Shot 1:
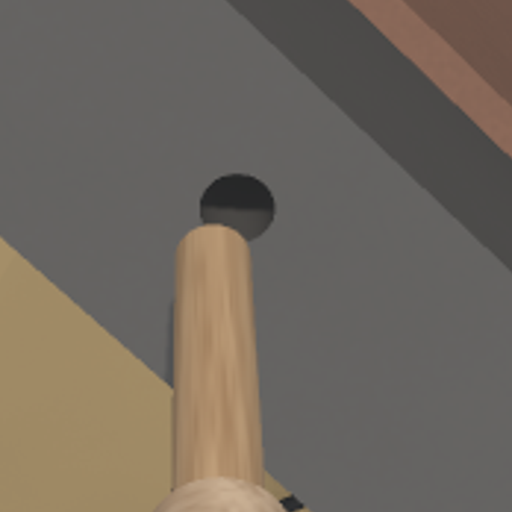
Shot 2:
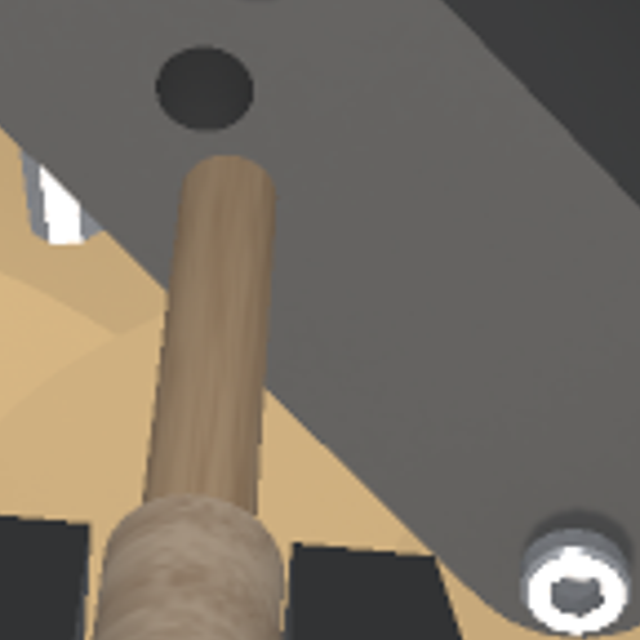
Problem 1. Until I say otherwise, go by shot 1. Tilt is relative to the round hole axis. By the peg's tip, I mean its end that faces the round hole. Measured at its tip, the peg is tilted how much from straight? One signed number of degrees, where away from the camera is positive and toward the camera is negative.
-2°
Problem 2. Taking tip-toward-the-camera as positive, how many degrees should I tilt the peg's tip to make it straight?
-2 degrees
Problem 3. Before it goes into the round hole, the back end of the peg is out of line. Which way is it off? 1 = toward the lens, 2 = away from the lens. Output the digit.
2
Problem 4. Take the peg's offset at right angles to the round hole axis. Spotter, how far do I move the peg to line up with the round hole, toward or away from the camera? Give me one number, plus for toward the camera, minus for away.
-0.7 mm
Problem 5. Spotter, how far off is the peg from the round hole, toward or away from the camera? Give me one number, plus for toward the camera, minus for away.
+0.7 mm
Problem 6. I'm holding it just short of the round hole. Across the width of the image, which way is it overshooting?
To the left.
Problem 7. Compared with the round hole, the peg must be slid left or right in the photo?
Right
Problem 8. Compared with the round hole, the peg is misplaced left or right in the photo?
Left
